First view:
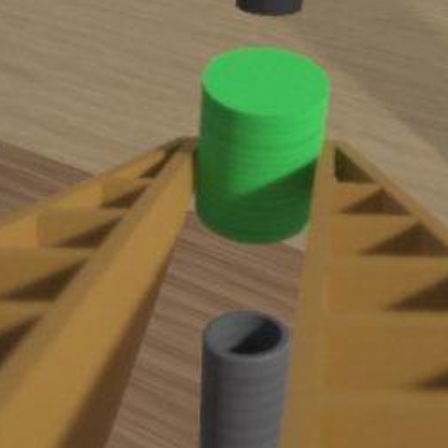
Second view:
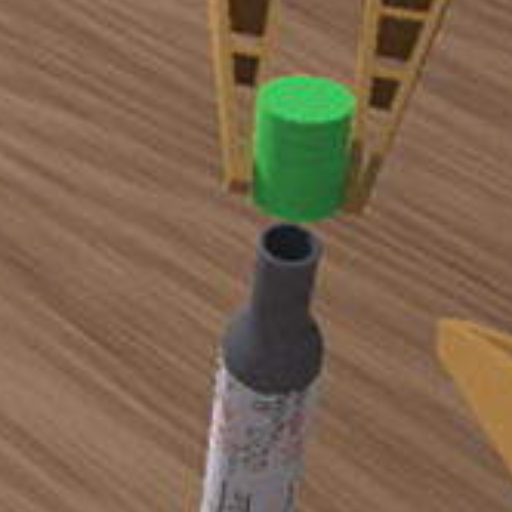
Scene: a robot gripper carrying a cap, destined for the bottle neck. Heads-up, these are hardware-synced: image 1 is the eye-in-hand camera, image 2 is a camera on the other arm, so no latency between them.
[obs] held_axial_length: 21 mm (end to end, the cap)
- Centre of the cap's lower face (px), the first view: [254, 206]
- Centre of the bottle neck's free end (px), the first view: [246, 333]
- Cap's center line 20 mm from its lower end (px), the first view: [265, 89]
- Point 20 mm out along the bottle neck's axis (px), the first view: [252, 208]
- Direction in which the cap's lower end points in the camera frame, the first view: [-0.11, 0.88, 0.45]
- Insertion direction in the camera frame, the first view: [-0.06, 0.96, 0.28]
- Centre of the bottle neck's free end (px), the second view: [289, 243]
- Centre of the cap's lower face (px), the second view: [297, 198]
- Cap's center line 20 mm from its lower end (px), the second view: [305, 105]
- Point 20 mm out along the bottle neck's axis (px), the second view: [300, 170]
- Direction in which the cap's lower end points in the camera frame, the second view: [0.01, 0.86, 0.50]
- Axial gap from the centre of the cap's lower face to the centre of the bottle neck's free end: 18 mm
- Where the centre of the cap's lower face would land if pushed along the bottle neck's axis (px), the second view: [287, 261]
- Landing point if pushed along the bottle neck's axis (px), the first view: [249, 313]
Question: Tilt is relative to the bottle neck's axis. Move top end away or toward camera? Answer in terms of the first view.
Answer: away
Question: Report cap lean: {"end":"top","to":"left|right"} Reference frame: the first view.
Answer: {"end":"top","to":"right"}
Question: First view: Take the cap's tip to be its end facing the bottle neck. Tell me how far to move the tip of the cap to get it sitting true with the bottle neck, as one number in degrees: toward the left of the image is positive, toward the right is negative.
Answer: -2°
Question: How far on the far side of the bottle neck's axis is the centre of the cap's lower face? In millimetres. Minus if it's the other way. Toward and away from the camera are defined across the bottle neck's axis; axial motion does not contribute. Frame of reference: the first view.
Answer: 5
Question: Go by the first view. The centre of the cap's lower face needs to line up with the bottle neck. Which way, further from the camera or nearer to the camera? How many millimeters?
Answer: Nearer, 5 mm
